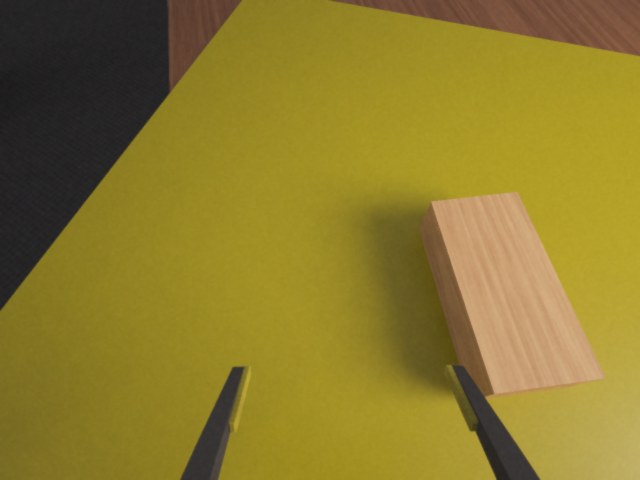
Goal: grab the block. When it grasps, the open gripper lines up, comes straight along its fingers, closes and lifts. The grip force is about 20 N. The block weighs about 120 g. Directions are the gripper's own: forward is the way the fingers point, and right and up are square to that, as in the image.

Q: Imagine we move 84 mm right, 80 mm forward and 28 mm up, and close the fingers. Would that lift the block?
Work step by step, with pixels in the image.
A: Open fingertips: (413, 237) and (550, 236)
Their height above the table: 32 mm
Way in: clear.
The fingers overlap it by 4 mm from their tips.
Width at the pads: 56 mm
Once gripped, the pads press on it about 15° from head-on.
Weight: about 120 g
Center of mass: (495, 289)
The pads can hold that.
Answer: Yes.

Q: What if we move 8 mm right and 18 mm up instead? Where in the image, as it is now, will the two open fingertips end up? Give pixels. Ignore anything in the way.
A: (268, 333) and (470, 332)

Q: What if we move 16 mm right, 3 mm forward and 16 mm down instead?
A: (290, 395) and (474, 394)
